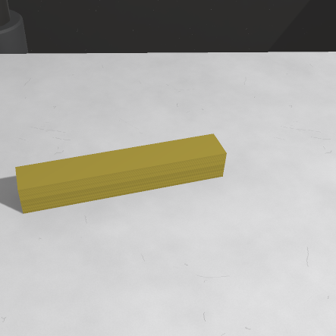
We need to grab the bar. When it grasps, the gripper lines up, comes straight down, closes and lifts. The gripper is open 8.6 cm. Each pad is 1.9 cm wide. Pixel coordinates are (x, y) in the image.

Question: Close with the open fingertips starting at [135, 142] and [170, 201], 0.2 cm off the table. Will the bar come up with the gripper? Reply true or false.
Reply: true
